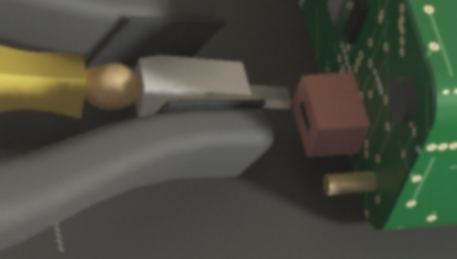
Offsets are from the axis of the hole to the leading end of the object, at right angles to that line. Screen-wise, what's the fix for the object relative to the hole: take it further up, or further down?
Take it further down on the screen.
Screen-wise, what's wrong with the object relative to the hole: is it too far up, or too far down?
It's too far up on the screen.
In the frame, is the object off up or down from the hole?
up
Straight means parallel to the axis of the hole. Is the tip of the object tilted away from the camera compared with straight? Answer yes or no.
no
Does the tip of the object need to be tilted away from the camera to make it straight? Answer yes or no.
yes
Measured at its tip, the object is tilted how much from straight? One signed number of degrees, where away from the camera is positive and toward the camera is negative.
-6°
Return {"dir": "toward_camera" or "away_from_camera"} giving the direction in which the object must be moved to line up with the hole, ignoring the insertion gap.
{"dir": "toward_camera"}
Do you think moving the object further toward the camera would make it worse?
No
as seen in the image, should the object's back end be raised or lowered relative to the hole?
it should be lowered.
